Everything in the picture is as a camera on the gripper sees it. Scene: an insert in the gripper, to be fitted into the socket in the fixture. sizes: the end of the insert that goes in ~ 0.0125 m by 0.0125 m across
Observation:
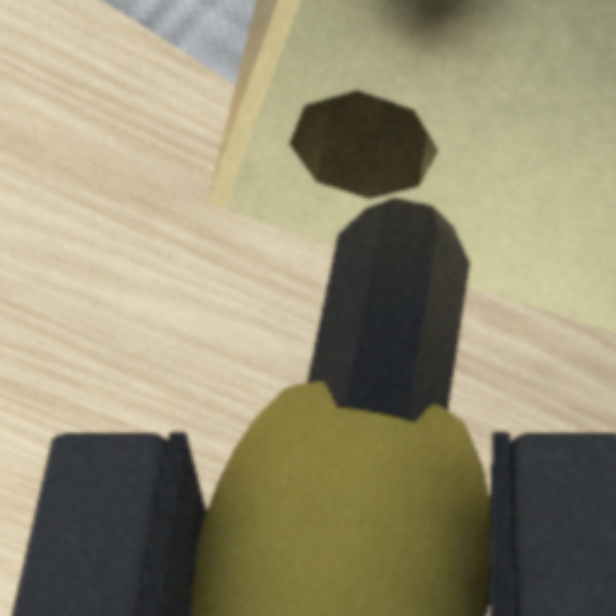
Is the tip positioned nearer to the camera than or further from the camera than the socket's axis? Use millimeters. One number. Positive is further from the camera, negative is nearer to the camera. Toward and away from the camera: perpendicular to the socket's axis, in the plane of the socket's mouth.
-4
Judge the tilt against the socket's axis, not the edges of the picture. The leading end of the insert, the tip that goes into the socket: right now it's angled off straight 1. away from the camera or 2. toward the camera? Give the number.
2
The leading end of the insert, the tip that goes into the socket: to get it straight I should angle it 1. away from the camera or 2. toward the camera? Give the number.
1
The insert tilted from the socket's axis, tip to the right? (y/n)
yes
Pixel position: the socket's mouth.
(363, 147)
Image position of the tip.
(407, 228)
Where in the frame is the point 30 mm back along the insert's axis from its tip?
(356, 509)
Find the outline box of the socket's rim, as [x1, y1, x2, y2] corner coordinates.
[291, 92, 435, 197]
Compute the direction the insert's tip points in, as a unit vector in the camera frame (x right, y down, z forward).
[0.12, -0.87, 0.48]
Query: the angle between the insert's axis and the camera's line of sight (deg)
53.1°
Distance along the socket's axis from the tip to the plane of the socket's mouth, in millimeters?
14 mm
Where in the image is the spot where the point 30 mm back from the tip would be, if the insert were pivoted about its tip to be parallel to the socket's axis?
(370, 498)
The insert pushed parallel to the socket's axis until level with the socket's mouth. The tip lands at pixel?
(420, 126)
